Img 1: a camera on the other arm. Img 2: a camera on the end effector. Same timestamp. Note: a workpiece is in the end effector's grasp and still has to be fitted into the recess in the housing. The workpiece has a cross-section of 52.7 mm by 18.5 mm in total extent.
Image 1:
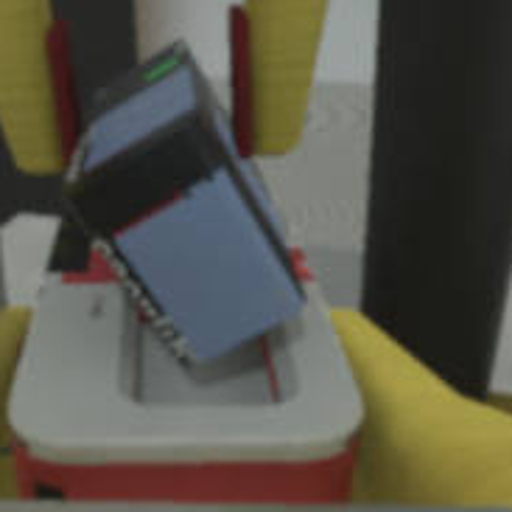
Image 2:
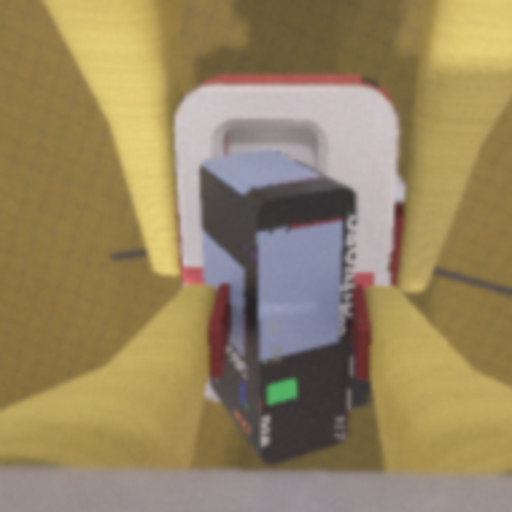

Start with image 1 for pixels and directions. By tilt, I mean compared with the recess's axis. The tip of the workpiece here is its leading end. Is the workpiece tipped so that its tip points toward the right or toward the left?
Its tip points toward the right.

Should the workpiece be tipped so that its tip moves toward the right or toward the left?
Its tip should move toward the left.

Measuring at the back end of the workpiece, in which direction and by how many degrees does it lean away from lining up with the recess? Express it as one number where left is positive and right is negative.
+31.4°

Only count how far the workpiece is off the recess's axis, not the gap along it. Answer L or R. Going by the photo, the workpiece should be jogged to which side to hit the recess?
L

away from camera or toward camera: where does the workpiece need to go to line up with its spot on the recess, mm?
toward camera, 3.3 mm
